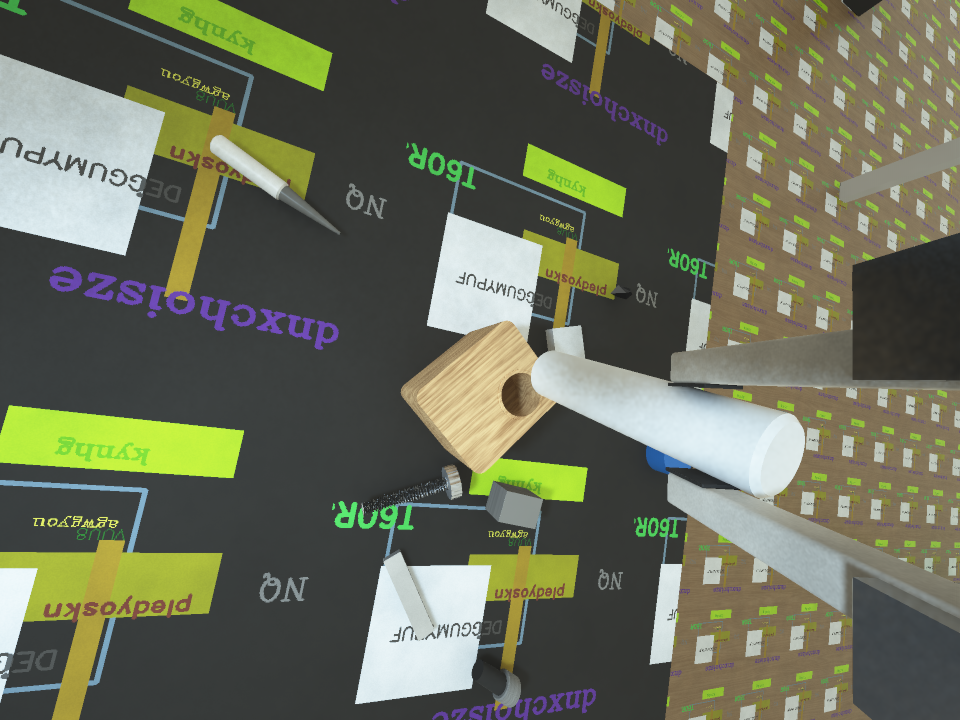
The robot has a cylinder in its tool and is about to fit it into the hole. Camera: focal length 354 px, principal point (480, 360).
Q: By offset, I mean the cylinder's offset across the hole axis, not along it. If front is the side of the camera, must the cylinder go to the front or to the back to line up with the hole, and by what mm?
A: To the front, 6.9 mm.
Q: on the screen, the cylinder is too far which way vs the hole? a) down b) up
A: b
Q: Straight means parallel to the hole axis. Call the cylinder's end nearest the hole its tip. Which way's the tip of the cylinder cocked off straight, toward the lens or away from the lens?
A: Toward
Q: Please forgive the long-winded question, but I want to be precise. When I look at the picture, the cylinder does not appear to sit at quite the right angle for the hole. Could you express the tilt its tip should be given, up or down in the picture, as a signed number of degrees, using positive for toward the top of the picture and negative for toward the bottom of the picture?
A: -12°
